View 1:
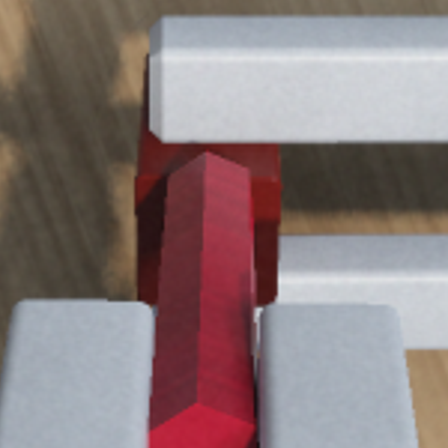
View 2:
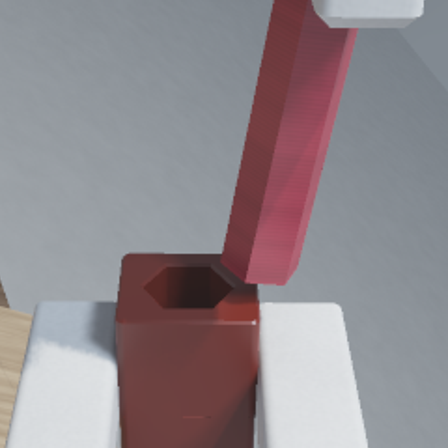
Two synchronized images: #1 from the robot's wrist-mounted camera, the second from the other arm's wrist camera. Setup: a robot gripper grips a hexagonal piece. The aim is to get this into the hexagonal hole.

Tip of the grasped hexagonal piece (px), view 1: (210, 193)
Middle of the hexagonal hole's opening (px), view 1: (207, 244)
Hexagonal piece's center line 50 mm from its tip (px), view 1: (204, 405)
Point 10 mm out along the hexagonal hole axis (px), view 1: (206, 290)
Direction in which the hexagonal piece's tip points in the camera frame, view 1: [-0.01, -0.46, 0.89]
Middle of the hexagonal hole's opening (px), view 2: (188, 285)
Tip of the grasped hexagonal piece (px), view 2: (259, 265)
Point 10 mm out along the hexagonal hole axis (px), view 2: (188, 225)
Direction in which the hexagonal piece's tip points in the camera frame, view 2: [-0.16, 0.82, 0.56]
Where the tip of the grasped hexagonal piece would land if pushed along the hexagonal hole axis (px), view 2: (257, 287)
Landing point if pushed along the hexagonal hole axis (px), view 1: (211, 177)
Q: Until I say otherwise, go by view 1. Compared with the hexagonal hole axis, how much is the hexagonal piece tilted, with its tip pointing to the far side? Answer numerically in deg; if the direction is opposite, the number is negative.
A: +9
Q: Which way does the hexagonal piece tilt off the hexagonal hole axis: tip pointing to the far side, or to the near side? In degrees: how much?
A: Far side, 9°
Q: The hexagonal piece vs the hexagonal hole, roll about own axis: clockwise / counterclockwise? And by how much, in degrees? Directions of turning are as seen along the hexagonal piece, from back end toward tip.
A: Counterclockwise, 7°
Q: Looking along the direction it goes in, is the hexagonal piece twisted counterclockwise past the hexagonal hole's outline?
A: Yes.
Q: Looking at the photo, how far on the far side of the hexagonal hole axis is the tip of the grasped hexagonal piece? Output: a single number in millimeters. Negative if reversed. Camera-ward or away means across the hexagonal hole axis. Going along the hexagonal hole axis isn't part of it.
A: -10.2
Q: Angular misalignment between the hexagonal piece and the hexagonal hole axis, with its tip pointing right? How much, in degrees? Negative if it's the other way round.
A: 0
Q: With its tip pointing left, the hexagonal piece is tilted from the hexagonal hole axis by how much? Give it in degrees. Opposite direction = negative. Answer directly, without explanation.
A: 0
